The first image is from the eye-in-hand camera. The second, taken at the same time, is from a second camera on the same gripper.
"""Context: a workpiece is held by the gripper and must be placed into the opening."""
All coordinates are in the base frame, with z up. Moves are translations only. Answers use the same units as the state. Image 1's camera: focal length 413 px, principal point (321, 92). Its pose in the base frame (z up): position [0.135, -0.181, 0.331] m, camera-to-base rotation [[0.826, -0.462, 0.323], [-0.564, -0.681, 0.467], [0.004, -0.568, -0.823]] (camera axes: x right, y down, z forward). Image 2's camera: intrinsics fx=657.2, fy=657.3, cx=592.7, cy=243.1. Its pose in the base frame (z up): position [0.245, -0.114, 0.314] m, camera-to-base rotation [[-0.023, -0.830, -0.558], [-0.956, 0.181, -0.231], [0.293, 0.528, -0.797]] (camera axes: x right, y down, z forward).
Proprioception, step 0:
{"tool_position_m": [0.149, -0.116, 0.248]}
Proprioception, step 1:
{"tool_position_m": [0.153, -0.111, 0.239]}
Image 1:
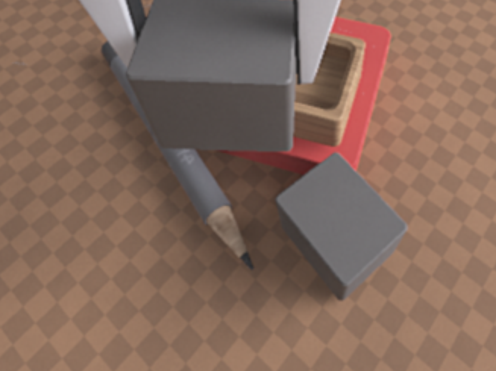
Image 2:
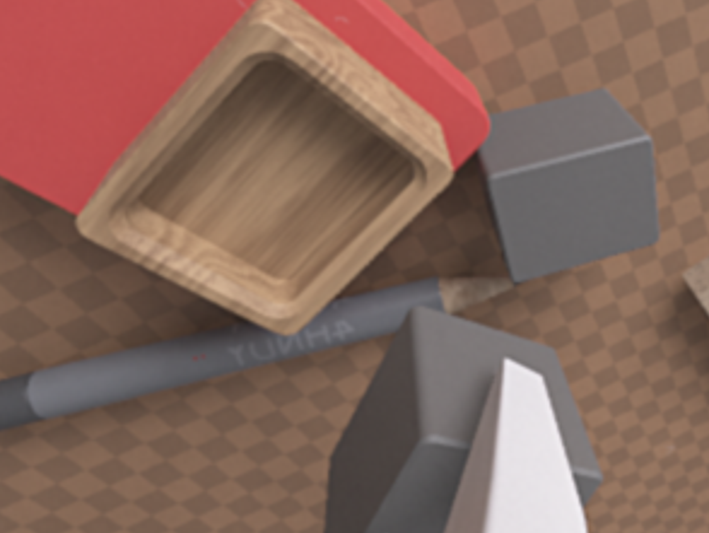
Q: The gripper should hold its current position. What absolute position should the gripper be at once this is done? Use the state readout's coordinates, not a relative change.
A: [0.153, -0.111, 0.239]
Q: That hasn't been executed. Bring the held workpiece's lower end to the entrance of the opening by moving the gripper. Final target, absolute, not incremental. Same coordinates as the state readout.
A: [0.188, -0.089, 0.214]
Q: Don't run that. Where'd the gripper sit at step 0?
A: [0.149, -0.116, 0.248]
